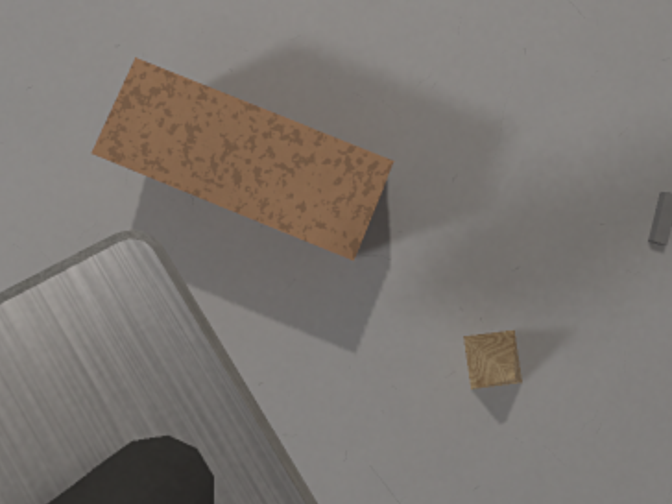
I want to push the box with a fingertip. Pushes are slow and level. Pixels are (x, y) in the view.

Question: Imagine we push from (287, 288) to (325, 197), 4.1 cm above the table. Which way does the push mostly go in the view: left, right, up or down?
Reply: up

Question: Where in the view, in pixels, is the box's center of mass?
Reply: (256, 167)

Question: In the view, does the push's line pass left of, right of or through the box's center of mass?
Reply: Right of it

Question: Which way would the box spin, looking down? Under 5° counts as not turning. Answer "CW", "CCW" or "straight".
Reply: CCW
